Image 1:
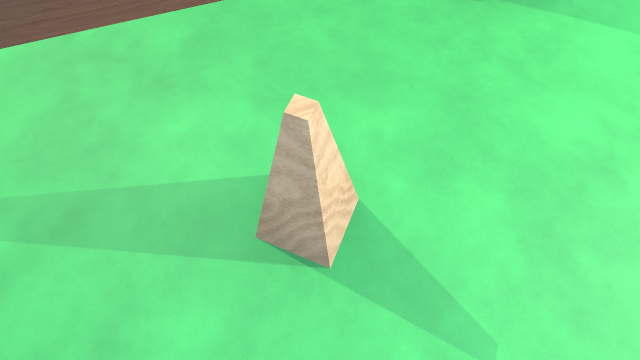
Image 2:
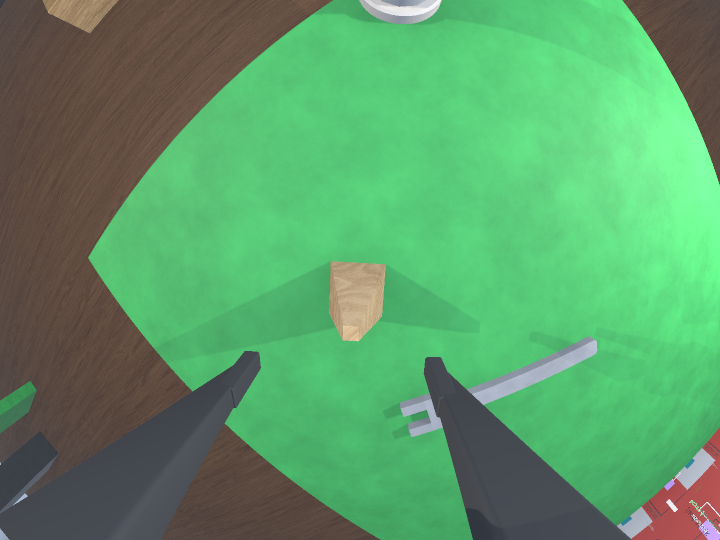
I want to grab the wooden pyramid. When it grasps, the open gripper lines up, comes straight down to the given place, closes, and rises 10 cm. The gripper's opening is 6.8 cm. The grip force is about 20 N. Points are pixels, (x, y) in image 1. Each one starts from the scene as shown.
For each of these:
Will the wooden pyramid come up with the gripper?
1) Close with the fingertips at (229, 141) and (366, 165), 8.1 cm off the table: Yes
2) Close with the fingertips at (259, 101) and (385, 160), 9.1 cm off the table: Yes
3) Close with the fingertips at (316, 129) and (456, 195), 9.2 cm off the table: No
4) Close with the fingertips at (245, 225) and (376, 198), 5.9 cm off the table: No
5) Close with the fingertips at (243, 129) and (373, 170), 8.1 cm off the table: Yes
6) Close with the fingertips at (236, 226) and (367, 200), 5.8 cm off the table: No
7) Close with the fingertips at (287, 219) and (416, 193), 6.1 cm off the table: No
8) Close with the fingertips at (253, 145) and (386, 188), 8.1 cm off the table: Yes
